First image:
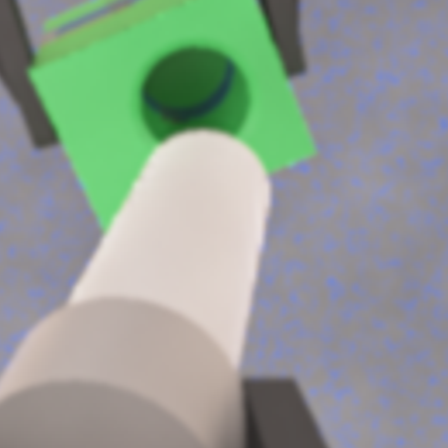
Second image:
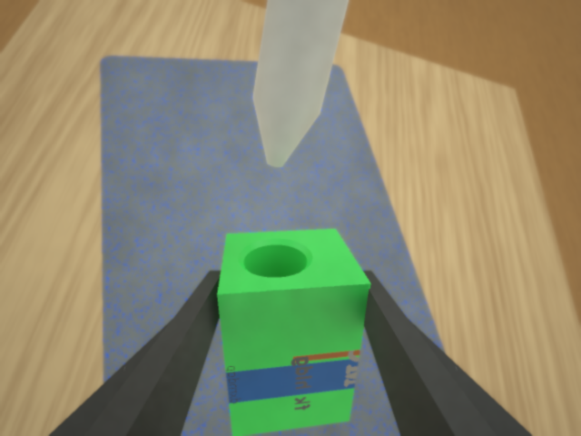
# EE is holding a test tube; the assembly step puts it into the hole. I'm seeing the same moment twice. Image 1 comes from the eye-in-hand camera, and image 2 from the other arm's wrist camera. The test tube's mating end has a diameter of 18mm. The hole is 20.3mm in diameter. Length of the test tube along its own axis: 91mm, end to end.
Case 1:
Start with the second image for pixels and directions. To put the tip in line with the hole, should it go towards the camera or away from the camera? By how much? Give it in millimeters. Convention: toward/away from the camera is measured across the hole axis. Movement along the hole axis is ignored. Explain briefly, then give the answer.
The second image: tip at (274, 164), hole at (275, 255)
The first image: tip at (216, 160), hole at (195, 103)
Let g be the gap along the axis, d the offset away from the second image's camera, and s the offset to the right in the second image
s ≈ -0.1 mm
In the second image it looks 25.8 mm out along the axis: 0.86 g + 0.52 d = 25.8
In the first image it looks 9.3 mm out along the axis: 0.24 g + 0.97 d - 0.03 s = 9.3
Solving: g = 28.5 mm, d = 2.5 mm
Answer: 2.5 mm towards

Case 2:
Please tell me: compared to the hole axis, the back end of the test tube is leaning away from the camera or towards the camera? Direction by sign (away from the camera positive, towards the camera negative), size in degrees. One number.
-3

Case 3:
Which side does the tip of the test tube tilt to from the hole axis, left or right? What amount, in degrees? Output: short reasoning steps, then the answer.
Tip at (274, 164)
30 mm back along its center line: (299, 45)
If it were straight, that would be at (274, 42)
The difference has a component of 24.8 px right
At about 4.12 px/mm, that's 24.8 / 4.12 = 6.0 mm
Its back end leans asin(6.0 / 30) = 12° that way, so its tip points left
Answer: 12° left
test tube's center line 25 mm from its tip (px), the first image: (196, 214)
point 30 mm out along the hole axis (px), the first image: (211, 147)
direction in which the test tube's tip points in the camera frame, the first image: [0.20, -0.30, 0.93]
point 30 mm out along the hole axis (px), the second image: (275, 161)
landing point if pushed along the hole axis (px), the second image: (275, 251)
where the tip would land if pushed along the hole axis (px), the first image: (200, 116)
